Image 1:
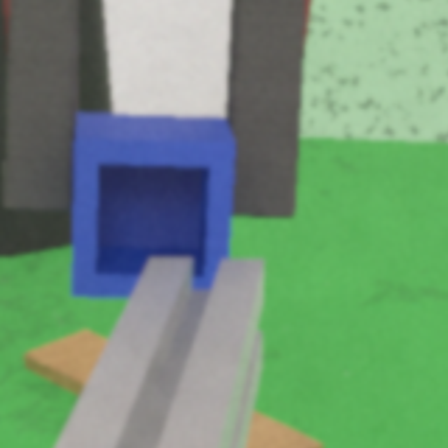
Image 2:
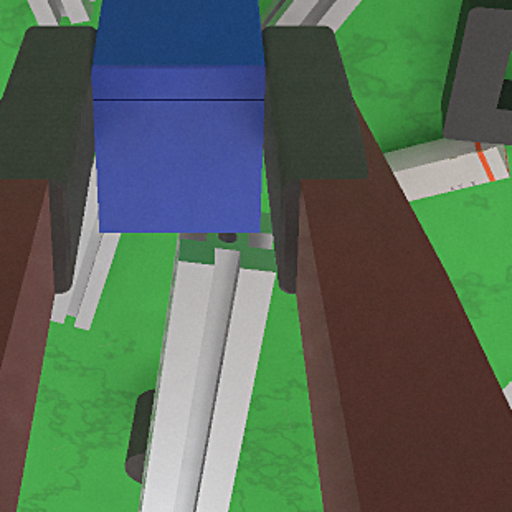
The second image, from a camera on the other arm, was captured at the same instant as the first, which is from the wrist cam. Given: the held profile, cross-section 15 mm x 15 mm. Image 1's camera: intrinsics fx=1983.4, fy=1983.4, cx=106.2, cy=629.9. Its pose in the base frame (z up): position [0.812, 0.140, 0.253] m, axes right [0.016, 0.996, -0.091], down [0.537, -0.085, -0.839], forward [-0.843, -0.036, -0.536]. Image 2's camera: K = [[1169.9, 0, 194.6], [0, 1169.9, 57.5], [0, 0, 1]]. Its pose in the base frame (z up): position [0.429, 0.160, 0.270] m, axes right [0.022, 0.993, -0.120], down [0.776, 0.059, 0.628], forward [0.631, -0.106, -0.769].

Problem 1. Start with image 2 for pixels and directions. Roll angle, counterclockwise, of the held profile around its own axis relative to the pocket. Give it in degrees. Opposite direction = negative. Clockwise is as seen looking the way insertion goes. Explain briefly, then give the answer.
Across its tip, its midline runs from [180, 230] to [274, 242]
Matched to the pocket, that would run from [180, 231] to [274, 241]
So it's rolled about 2° counterclockwise
Answer: 2

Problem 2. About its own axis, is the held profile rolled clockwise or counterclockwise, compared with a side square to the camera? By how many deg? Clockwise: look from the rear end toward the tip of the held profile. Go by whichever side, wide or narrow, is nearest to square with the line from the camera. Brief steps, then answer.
Across its tip, its midline runs from [180, 230] to [274, 242]
Square to the camera, that would run from [180, 228] to [274, 244]
So it's rolled about 6° clockwise
Answer: Clockwise, 6°

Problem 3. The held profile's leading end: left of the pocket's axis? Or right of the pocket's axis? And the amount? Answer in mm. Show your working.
Tip at [227, 236], pocket at [180, 186]
Gap along the axis ≈ 16.0 mm
Pushed straight in, it lands at [229, 151]
Its miss has a component of 48.3 px right
Scale that way ≈ 6.75 px/mm
Offset = 48.3 / 6.75 = 7.2 mm
Answer: Right, 7.2 mm

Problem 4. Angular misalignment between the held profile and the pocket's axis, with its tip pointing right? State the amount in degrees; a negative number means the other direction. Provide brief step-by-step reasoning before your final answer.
Tip at [227, 236]
50 mm back along its center line: [189, 458]
If it were straight, that would be at [223, 460]
The difference has a component of 34.2 px left
At about 5.59 px/mm, that's 34.2 / 5.59 = 6.1 mm
Its rear end leans asin(6.1 / 50) = 7° that way, so its tip points right
Answer: 7

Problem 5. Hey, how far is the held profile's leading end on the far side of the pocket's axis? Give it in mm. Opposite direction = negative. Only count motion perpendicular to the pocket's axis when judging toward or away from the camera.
9.2

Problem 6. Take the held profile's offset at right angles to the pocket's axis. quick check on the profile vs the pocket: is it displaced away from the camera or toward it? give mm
away from the camera, 9.2 mm
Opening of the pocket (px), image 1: [152, 221]
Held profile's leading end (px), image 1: [206, 314]
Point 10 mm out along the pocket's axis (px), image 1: [153, 235]
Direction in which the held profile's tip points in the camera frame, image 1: [0.12, -0.38, 0.92]
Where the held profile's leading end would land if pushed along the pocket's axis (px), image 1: [201, 288]
